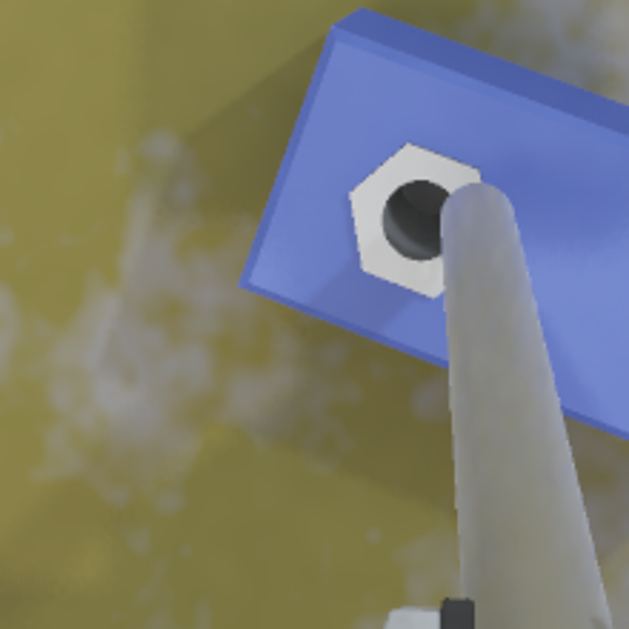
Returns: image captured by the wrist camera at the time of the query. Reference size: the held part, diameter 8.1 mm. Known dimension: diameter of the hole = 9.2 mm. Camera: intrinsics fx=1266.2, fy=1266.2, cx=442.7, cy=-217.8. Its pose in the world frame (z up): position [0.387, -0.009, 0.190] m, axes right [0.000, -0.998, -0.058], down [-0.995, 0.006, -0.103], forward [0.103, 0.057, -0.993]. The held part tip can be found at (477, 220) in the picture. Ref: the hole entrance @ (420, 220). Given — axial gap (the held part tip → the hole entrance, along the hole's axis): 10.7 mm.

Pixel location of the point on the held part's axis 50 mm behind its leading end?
(513, 462)

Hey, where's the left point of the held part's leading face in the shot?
(440, 220)

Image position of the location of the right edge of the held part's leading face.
(514, 219)

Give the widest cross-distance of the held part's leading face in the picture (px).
75 px

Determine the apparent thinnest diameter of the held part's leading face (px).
74 px

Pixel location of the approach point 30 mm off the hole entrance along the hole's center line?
(396, 297)

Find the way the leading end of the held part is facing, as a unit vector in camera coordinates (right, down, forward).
[-0.02, 0.01, 1.00]

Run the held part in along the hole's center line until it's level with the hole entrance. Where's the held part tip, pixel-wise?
(480, 198)

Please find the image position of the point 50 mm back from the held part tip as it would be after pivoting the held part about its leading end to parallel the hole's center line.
(455, 394)

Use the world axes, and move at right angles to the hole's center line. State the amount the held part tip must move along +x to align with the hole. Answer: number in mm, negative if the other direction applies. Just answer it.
-2.6

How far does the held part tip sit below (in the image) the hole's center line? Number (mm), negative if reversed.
-2.6

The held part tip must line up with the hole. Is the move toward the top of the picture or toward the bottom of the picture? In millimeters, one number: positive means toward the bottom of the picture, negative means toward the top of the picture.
2.6

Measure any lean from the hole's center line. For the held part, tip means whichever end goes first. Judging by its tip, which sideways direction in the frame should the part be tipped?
Right

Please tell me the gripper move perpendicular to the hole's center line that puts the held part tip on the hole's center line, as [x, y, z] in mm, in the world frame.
[-2.6, 6.9, 0.0]

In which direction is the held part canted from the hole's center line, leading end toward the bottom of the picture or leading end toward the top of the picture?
up

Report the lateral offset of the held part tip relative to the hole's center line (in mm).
7.4 mm
